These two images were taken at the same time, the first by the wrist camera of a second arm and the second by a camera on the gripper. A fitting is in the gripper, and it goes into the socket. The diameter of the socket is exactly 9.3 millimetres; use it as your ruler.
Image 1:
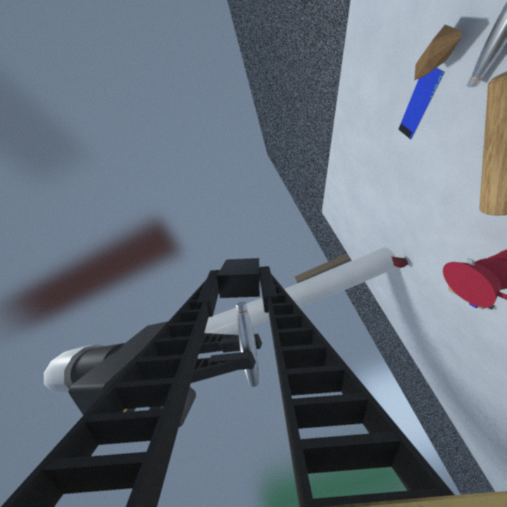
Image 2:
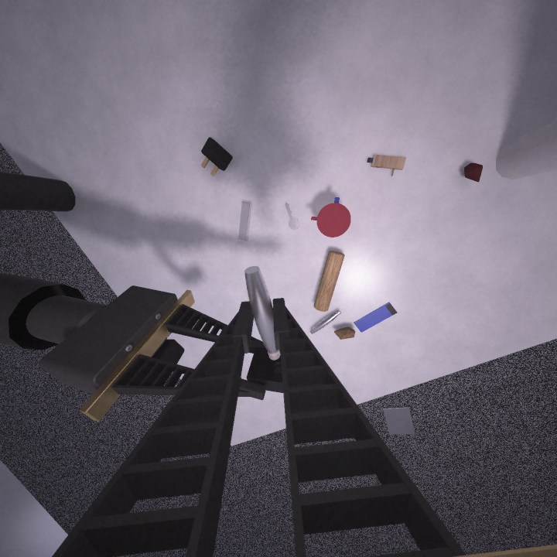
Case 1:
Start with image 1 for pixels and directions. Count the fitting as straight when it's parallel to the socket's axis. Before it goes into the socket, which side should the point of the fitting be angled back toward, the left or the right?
It should be angled back toward the right.
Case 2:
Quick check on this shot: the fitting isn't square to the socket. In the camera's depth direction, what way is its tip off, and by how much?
Away from the camera, 7°
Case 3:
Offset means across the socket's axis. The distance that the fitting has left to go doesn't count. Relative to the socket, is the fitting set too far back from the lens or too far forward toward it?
Too far forward toward the lens, 1.6 mm.
